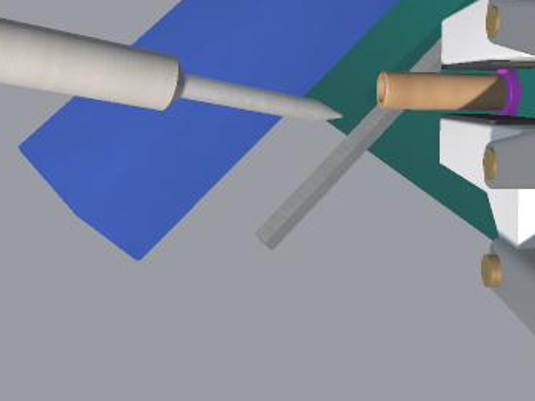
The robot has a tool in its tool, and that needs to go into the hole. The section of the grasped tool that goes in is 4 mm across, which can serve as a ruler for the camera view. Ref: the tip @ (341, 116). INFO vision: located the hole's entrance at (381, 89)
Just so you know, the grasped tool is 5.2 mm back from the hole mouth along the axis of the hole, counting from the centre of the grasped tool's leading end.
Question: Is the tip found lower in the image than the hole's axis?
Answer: yes

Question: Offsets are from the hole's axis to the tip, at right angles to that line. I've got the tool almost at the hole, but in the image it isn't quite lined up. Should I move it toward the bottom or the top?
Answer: top

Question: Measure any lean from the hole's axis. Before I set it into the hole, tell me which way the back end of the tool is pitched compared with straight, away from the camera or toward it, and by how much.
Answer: Toward the camera by 18°

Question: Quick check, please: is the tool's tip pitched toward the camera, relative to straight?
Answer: No

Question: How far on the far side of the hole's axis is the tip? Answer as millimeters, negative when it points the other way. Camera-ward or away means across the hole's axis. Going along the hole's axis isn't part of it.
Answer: 8

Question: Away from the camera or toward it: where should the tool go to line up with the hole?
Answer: Toward it

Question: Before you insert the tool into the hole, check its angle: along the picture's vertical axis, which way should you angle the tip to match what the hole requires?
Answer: Up

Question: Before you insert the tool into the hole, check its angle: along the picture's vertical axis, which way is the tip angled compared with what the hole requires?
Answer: Down
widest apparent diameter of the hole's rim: 24 px
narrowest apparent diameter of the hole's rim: 7 px
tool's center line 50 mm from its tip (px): (60, 61)
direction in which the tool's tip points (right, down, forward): [0.79, 0.20, 0.58]
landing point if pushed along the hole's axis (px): (368, 116)
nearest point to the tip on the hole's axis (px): (353, 89)
